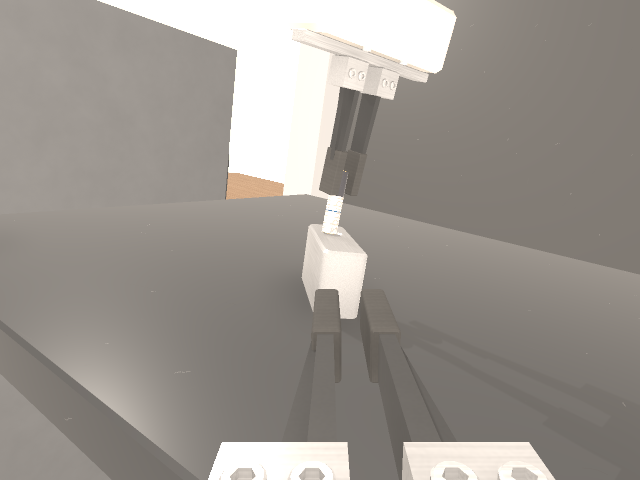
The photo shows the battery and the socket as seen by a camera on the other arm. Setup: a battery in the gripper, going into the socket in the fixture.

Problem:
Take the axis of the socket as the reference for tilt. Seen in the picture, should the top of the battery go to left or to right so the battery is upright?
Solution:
left

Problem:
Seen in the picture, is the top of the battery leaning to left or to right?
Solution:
right

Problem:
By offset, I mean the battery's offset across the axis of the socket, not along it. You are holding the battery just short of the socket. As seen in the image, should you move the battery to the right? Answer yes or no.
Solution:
Yes

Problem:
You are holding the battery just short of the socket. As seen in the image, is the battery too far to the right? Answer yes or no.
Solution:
No

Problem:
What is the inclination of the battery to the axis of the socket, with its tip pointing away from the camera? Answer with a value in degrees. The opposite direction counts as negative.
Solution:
-11

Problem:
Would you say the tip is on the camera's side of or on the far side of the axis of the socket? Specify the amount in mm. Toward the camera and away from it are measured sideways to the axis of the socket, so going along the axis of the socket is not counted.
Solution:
Hard to tell from this view: somewhere between 15.0 mm to the camera's side and 1.0 mm to the camera's side. I'd look again from closer, or from another side.
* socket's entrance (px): (333, 233)
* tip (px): (328, 233)
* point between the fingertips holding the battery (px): (338, 192)
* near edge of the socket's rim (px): (332, 235)
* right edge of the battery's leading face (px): (336, 234)
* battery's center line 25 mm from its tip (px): (335, 197)
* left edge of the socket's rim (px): (324, 232)
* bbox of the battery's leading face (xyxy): [321, 231, 336, 234]
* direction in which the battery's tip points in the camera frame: [-0.19, 0.98, 0.06]
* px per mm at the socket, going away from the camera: 0.3
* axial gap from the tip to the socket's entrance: 1.0 mm
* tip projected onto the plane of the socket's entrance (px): (328, 234)
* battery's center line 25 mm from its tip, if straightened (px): (334, 198)
